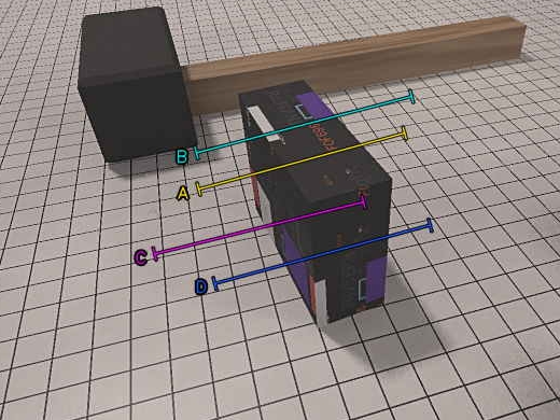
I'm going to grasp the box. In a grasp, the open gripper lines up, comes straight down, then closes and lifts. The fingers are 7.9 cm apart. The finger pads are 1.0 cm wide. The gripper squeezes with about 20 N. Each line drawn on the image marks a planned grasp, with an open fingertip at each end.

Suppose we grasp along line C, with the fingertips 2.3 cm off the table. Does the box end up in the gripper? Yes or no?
Yes
